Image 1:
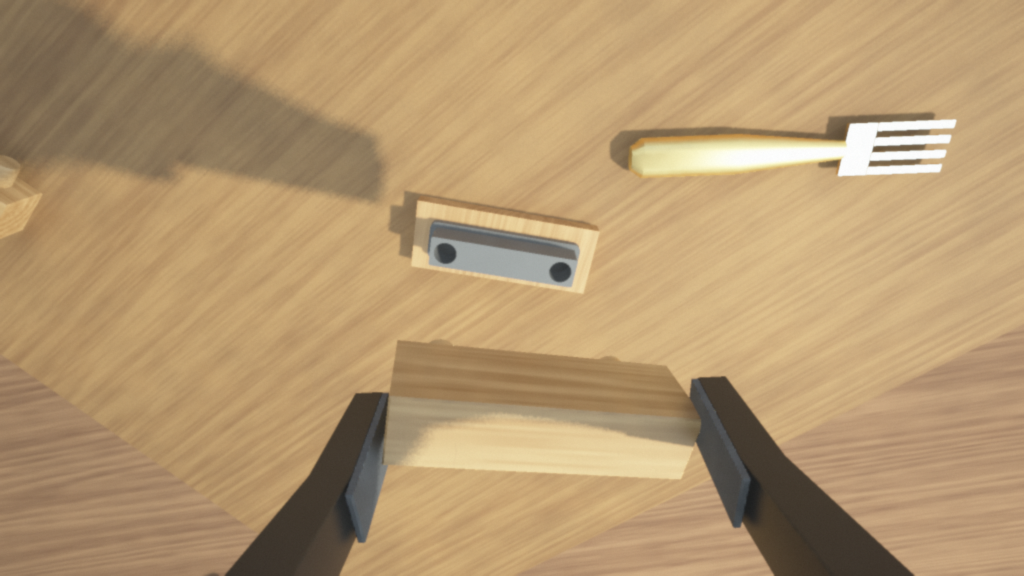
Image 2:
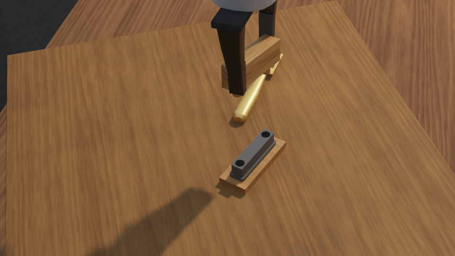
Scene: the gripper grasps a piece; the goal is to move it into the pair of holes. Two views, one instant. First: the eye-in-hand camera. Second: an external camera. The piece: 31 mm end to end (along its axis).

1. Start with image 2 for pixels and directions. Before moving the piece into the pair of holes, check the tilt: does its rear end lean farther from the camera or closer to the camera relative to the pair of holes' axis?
Farther

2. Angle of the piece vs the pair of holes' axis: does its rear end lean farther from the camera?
Yes

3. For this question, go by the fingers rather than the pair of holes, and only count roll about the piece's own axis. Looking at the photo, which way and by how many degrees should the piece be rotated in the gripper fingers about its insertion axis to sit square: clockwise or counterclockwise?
counterclockwise, 14°

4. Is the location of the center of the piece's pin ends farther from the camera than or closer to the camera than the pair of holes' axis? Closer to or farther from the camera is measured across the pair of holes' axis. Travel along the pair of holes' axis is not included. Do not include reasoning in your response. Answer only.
Farther

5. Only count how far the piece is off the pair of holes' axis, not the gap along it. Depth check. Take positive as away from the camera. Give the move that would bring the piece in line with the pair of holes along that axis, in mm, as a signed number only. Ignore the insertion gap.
-8

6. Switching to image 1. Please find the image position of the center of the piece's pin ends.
(525, 360)

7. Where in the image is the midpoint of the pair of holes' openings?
(503, 263)

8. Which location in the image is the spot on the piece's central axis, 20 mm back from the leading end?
(539, 408)

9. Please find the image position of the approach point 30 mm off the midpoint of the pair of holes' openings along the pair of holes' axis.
(501, 299)

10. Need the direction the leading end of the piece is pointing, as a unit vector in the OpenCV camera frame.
[-0.13, -0.42, 0.90]

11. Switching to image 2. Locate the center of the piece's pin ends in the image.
(251, 83)

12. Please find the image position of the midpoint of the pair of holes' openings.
(253, 148)

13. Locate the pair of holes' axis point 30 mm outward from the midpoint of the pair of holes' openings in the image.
(252, 123)

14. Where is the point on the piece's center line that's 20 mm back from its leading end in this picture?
(251, 63)

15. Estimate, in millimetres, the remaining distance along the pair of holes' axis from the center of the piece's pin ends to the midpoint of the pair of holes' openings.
69 mm

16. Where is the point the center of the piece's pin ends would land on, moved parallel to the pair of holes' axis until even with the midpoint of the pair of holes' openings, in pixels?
(253, 142)

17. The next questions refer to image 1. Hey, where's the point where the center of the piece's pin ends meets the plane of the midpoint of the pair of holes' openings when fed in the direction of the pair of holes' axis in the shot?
(522, 255)

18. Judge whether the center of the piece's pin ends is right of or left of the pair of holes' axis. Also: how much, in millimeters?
7 mm right

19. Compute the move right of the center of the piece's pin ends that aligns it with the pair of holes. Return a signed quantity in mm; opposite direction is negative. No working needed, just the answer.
-7

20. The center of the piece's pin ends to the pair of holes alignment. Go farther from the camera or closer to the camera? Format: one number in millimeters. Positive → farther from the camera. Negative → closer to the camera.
3

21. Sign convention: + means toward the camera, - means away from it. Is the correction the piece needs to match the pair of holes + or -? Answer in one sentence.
The correction is -.
